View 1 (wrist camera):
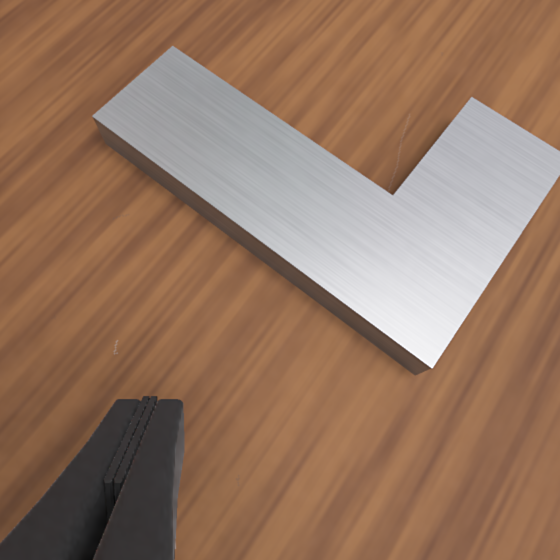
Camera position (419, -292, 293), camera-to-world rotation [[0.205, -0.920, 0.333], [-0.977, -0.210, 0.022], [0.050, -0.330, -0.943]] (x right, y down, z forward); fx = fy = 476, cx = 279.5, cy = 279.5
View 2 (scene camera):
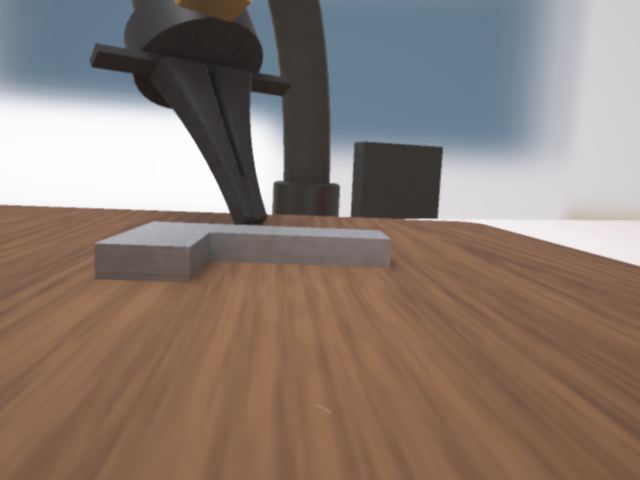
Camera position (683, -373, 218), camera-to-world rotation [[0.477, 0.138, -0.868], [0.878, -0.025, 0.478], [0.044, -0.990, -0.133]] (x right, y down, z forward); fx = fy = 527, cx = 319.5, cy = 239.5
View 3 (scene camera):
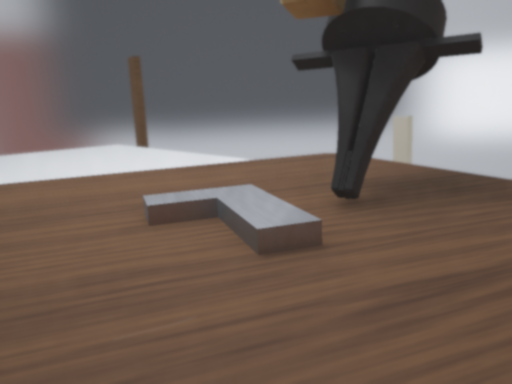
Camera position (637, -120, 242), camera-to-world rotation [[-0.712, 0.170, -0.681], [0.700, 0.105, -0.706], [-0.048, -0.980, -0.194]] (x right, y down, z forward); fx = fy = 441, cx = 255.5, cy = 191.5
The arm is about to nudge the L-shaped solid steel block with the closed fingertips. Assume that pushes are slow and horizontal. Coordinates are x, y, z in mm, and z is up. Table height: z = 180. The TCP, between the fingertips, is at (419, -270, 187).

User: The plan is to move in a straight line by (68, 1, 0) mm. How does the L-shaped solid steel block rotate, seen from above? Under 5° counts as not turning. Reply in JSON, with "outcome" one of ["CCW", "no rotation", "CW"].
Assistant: {"outcome": "CW"}
